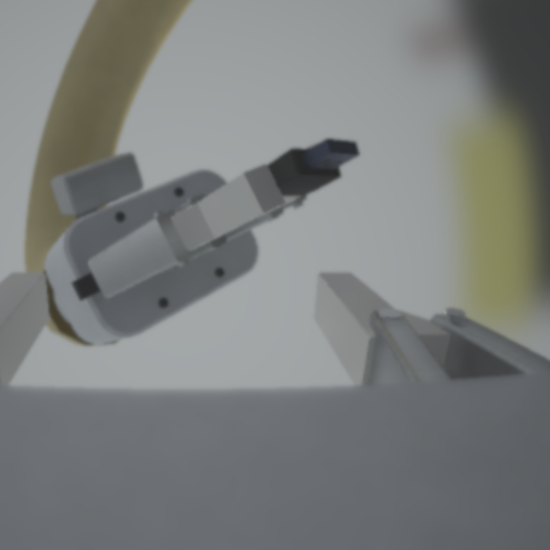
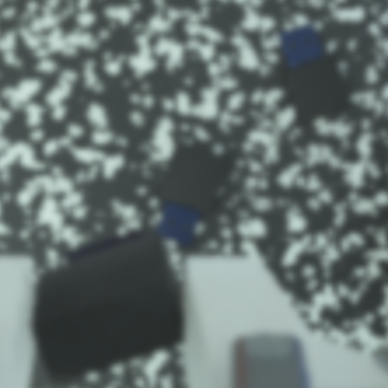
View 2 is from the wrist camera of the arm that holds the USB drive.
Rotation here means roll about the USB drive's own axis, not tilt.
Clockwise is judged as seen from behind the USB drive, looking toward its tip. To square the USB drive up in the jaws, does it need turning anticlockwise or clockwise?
clockwise
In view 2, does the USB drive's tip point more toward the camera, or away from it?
away
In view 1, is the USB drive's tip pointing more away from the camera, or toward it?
toward
